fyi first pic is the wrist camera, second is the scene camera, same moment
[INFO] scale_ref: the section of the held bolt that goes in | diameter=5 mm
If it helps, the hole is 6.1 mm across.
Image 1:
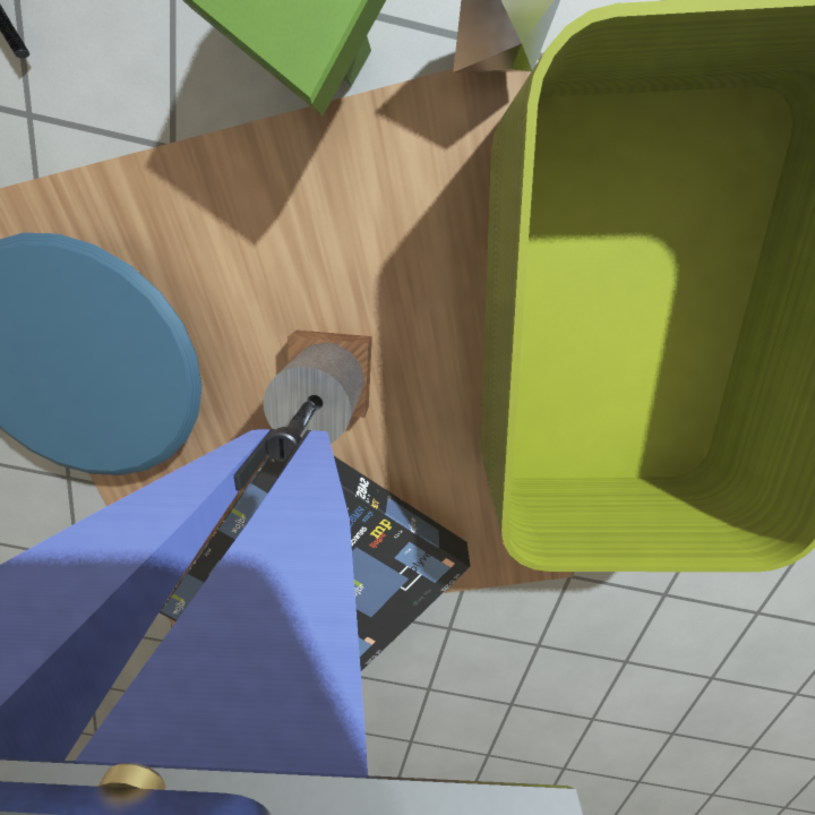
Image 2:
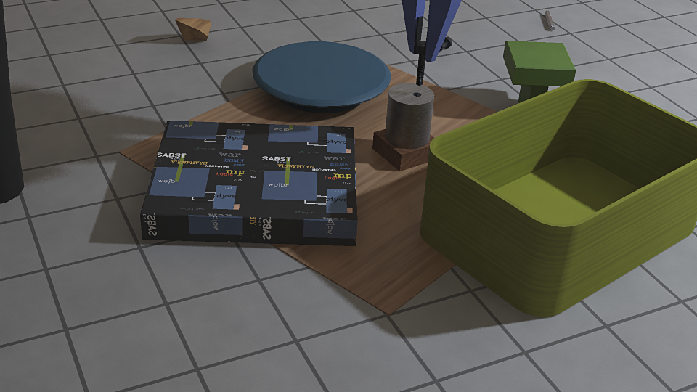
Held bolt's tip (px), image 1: [309, 407]
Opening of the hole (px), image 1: [314, 402]
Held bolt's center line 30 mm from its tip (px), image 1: [282, 447]
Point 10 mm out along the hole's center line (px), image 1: [307, 413]
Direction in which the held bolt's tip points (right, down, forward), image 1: [0.04, -0.37, 0.93]
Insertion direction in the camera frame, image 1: [0.04, -0.37, 0.93]
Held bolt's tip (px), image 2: [419, 84]
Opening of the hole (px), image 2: [417, 94]
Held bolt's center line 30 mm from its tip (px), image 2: [423, 45]
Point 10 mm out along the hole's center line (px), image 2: [418, 81]
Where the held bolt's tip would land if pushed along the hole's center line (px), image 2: [418, 94]
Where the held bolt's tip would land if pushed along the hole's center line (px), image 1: [314, 399]
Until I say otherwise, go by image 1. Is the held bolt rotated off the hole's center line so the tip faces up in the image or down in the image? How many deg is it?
0°
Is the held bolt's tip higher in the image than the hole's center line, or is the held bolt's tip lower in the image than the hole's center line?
Higher
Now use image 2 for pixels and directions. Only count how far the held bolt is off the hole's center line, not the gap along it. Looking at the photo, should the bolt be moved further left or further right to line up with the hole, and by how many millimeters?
Further left, 1 mm
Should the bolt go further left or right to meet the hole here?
left
